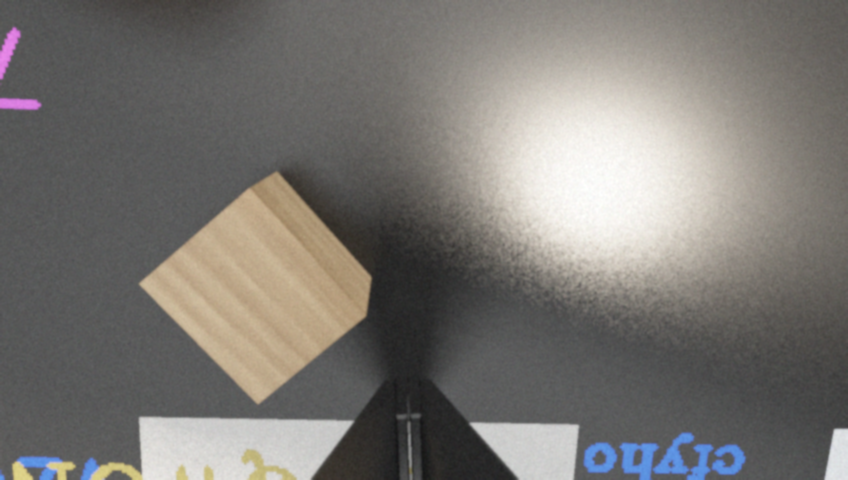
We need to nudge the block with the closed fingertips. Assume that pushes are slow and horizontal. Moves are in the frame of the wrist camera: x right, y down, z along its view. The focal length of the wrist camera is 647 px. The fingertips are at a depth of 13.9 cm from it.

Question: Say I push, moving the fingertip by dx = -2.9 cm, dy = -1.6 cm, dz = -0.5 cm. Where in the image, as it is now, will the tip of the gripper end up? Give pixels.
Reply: (269, 335)

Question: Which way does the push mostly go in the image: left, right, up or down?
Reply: left

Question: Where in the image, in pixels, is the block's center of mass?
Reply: (268, 280)

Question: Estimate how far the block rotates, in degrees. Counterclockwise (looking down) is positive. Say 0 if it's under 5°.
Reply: -37

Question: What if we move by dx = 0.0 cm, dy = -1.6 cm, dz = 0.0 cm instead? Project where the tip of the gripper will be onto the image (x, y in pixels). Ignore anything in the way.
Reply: (408, 330)
